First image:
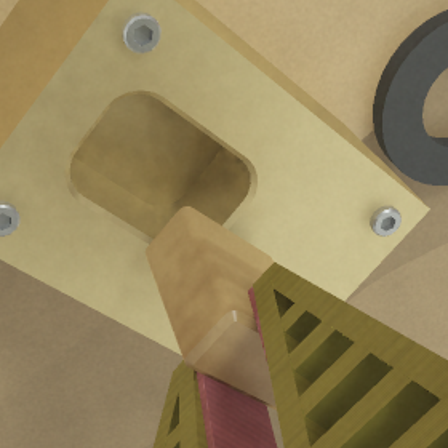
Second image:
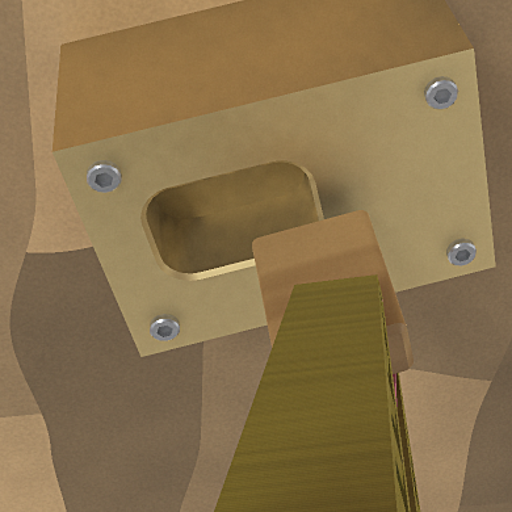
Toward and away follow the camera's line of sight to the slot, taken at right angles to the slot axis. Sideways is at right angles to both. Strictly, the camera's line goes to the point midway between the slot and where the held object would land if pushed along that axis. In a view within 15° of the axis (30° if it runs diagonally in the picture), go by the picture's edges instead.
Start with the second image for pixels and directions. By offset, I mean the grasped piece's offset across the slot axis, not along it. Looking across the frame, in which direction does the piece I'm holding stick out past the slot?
To the right.

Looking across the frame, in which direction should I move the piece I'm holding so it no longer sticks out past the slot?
To the left.

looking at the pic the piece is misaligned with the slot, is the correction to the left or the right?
to the left

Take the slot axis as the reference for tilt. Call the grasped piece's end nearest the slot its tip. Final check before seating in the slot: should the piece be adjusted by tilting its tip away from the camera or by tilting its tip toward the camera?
It should be adjusted by tilting its tip 3° away from the camera.

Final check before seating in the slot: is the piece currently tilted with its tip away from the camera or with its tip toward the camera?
It is tilted with its tip 3° toward the camera.

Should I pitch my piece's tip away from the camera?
Yes.

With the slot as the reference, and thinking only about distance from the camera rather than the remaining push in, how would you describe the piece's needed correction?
Closer to the camera
